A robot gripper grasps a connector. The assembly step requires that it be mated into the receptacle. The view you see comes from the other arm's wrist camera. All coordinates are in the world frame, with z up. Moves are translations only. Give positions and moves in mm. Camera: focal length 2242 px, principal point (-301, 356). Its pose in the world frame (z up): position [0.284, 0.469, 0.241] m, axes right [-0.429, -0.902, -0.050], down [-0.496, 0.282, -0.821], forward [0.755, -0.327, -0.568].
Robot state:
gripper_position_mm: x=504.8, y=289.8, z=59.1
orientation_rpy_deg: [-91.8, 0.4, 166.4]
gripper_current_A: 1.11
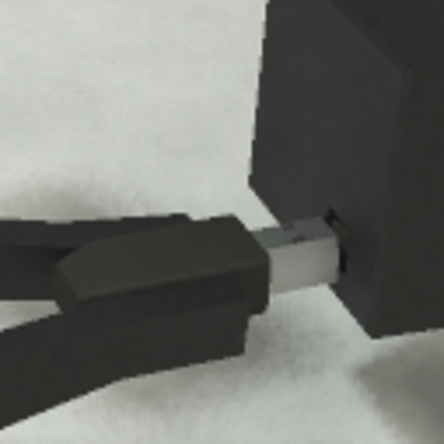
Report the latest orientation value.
[-91.8, 0.4, 166.4]
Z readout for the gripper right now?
59.1
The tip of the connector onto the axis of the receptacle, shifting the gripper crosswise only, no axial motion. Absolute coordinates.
x=506.3, y=289.4, z=59.2
